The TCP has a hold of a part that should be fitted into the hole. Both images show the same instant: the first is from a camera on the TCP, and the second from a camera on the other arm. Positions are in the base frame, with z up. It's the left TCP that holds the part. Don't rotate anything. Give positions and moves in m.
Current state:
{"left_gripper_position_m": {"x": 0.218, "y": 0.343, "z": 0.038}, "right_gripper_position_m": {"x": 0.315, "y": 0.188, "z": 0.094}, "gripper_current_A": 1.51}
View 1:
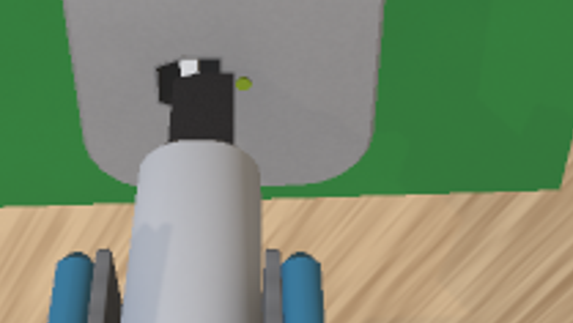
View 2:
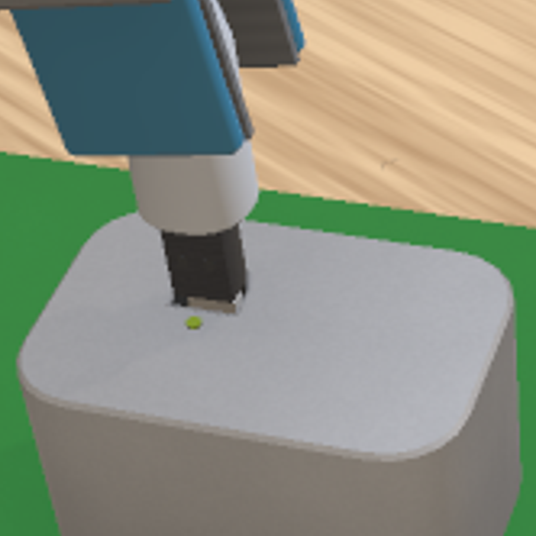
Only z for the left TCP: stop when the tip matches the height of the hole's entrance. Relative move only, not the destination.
{"x": 0.000, "y": 0.000, "z": -0.003}
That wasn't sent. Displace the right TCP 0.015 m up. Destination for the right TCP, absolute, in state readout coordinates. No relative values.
{"x": 0.315, "y": 0.188, "z": 0.109}
